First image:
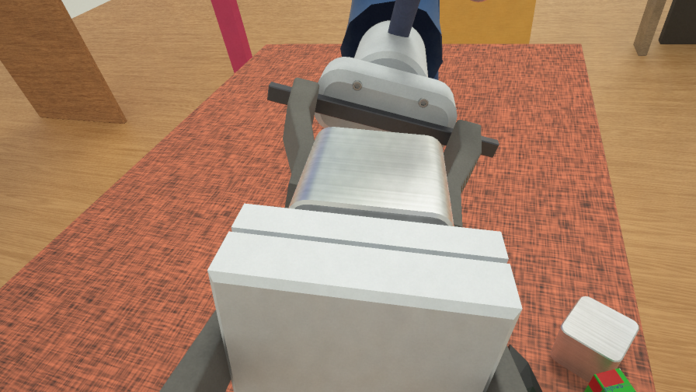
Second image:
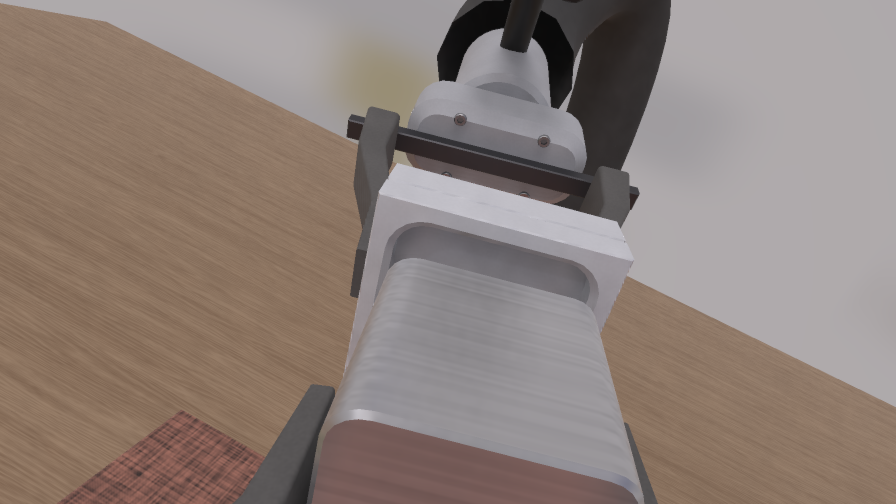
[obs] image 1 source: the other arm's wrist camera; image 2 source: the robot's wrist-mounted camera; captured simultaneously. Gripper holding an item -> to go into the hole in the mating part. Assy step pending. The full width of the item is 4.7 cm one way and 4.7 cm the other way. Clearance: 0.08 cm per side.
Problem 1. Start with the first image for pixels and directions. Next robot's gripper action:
It's lined up and straight, so push it straight in.
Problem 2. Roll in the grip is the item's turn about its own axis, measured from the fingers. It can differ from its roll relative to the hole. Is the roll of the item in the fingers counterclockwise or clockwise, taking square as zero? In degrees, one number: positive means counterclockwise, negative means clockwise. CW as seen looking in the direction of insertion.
-10
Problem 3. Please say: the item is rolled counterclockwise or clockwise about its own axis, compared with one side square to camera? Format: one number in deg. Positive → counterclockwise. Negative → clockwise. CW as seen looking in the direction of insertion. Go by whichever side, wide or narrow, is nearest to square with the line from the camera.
-1
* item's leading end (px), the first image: (364, 270)
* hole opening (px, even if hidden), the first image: (361, 301)
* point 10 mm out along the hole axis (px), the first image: (365, 275)
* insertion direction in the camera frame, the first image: [-0.12, 0.57, -0.81]
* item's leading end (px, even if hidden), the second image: (470, 361)
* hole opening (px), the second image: (473, 331)
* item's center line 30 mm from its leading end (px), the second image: (460, 464)
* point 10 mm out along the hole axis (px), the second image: (470, 356)
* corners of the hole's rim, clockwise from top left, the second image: (398, 221), (600, 275), (536, 425), (363, 380)
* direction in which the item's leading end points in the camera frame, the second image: [0.10, -0.44, 0.89]
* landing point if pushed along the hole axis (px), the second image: (473, 332)
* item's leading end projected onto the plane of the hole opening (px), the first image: (360, 301)
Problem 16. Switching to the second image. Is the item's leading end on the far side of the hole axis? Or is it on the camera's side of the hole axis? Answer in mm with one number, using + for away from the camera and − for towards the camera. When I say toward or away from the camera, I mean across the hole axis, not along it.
0.0
